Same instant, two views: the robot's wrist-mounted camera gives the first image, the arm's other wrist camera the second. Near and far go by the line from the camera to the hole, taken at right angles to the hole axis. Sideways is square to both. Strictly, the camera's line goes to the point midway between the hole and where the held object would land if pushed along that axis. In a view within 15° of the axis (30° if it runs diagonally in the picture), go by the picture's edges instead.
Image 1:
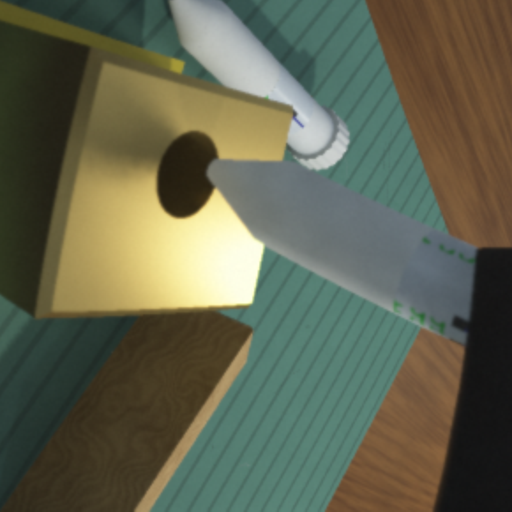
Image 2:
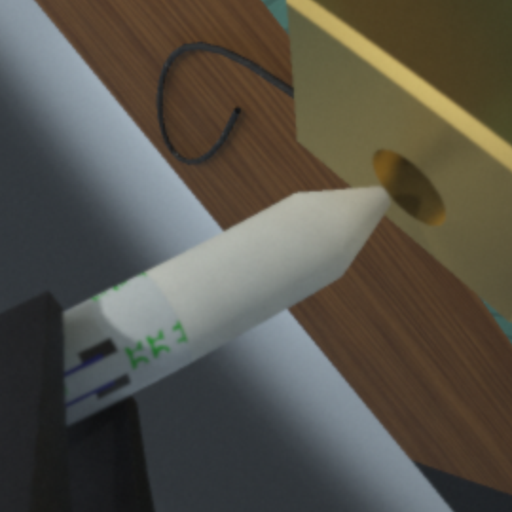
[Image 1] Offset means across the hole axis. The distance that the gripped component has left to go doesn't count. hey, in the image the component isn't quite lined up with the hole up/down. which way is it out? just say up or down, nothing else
up
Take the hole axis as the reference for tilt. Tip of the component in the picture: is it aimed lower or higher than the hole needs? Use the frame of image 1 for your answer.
higher
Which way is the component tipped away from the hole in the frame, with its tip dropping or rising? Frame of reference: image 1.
rising
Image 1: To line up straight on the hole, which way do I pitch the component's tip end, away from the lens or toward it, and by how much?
Away from the lens, 10°
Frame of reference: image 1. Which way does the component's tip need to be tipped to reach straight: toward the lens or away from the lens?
Away from the lens, by 10°.
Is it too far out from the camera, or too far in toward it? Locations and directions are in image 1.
Too far out from the camera, 3 mm.
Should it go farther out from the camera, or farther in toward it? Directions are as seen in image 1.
Farther in toward the camera, 3 mm.
